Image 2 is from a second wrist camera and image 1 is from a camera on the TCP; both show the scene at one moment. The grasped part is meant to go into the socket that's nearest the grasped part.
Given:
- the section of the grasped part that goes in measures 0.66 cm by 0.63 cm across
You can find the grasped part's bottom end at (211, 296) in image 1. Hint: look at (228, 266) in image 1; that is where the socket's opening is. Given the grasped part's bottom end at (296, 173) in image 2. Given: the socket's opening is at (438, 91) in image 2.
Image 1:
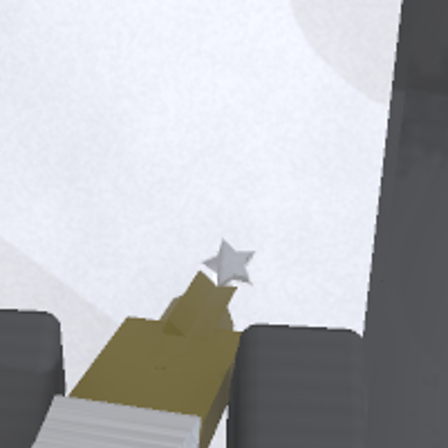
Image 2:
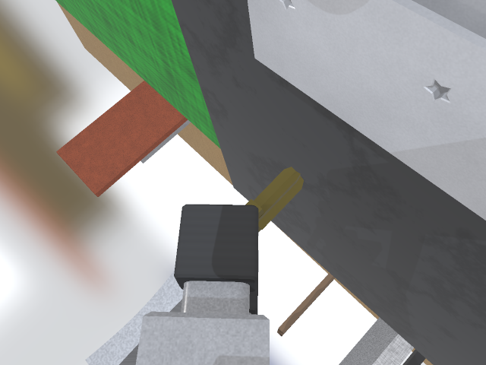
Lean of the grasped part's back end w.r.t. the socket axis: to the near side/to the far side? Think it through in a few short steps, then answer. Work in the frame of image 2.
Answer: If it were straight, the grasped part would be seen about 71° from end-on
It's seen about 76° from end-on
Its back end leans 76 - 71 = 5° to the far side, so its tip points to the near side
Final answer: Far side
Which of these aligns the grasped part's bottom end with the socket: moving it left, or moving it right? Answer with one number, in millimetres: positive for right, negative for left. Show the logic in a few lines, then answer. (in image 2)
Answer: Tip at (296, 173), socket at (438, 91)
Gap along the axis ≈ 42.2 mm
Pushed straight in, it lands at (403, 68)
Its miss has a component of 40.9 px left
Scale that way ≈ 3.84 px/mm
Offset = 40.9 / 3.84 = 10.7 mm
Final answer: +10.7
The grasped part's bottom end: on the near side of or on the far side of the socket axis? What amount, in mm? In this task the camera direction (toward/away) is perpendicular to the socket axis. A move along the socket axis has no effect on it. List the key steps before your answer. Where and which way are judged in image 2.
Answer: Image 2: tip at (296, 173), socket at (438, 91)
Image 1: tip at (211, 296), socket at (228, 266)
Let g be the gap along the axis, d the offset away from image 2's camera, and s the offset to the right in image 2
s ≈ -10.6 mm
In image 2 it looks 33.9 mm out along the axis: 0.78 g + 0.62 d + 0.03 s = 33.9
In image 1 it looks -0.9 mm across the axis (right is positive): -0.99 d - 0.1 s = -0.9
Solving: g = 42.3 mm, d = 2.0 mm
Final answer: Far side, 2.0 mm
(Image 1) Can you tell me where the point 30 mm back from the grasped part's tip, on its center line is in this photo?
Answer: (138, 422)
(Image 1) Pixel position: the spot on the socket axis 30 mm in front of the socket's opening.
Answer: (206, 350)
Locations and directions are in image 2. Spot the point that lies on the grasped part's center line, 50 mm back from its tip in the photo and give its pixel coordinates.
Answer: (148, 326)
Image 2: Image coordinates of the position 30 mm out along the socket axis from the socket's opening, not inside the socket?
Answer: (363, 168)
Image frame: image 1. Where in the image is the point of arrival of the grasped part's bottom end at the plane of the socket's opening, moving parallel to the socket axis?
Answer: (241, 189)
